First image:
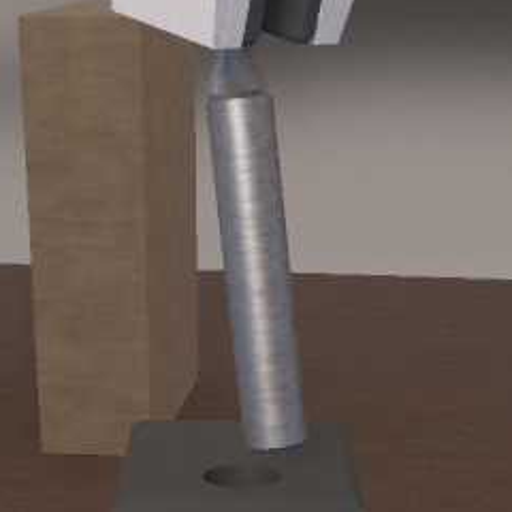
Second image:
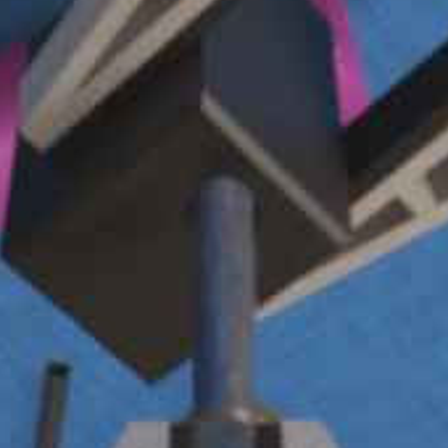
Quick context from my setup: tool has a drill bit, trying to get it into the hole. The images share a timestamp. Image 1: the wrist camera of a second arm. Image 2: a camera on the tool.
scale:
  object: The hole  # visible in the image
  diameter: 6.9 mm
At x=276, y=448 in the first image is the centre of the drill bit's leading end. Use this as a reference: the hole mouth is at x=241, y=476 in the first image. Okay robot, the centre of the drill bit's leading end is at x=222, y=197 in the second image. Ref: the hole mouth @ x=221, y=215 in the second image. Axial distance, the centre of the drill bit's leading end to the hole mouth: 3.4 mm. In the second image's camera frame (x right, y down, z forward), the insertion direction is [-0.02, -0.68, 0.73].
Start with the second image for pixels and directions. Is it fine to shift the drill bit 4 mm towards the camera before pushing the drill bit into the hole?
Not yet. That move goes the wrong way. Tilt the drill bit's tail end 9 degrees towards the camera, pivoting on its leading end. Move the drill bit 4 mm away from the camera. Then guide it straight in.
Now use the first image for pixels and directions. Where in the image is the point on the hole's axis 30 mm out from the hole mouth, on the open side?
x=242, y=117
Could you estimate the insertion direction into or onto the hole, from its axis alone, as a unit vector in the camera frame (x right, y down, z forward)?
[0.00, 0.93, 0.38]
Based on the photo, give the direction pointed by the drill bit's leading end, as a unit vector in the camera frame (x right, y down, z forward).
[0.11, 0.95, 0.28]
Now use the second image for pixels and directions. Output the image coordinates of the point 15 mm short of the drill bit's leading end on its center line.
x=223, y=313
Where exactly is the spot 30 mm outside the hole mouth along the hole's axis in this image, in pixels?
x=223, y=416
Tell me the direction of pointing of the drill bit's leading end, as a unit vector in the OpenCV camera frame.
[-0.02, -0.78, 0.62]
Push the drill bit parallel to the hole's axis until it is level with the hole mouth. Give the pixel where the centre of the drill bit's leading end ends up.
x=222, y=177
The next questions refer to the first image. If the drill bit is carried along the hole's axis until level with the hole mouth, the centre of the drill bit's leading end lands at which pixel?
x=276, y=485
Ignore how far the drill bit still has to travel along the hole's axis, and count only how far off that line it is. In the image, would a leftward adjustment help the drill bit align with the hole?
Yes
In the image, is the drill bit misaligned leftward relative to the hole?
No
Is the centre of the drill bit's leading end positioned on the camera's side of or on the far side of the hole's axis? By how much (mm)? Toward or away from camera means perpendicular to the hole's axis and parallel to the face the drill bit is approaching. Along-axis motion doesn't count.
3 mm to the camera's side
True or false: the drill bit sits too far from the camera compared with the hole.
False
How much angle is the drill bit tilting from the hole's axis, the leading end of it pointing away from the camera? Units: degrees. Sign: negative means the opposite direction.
-6
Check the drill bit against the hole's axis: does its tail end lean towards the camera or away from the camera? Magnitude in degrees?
6 degrees away
